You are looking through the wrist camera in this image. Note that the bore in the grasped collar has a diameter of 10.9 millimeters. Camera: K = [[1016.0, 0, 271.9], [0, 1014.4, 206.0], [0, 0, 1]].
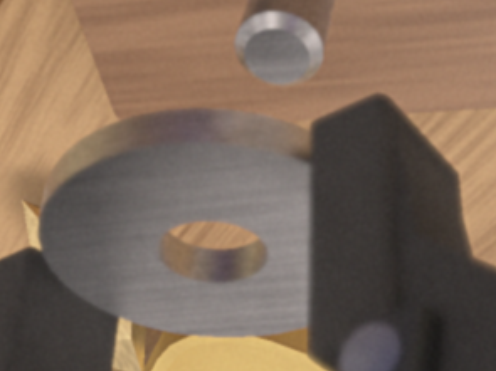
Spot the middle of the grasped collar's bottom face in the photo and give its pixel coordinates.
[215, 218]
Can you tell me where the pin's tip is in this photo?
[276, 56]
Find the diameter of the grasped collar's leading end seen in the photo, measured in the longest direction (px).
340
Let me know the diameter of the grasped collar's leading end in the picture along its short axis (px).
197
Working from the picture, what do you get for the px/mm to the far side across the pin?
7.0
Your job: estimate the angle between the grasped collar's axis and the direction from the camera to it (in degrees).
54.7
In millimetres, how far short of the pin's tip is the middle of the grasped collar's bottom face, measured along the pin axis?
25 mm
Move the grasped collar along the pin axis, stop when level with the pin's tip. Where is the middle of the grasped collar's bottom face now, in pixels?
[257, 71]
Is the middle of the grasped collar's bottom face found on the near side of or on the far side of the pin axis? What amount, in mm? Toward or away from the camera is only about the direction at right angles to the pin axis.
3 mm to the far side
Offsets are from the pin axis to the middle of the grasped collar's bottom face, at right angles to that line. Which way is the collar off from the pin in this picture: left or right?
left
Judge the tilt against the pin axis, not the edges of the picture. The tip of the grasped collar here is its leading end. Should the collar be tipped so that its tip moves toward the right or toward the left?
Its tip should move toward the right.
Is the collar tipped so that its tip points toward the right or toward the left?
Its tip points toward the left.
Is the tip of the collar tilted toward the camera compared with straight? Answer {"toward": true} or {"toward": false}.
{"toward": true}
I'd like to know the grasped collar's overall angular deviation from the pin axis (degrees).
12.3
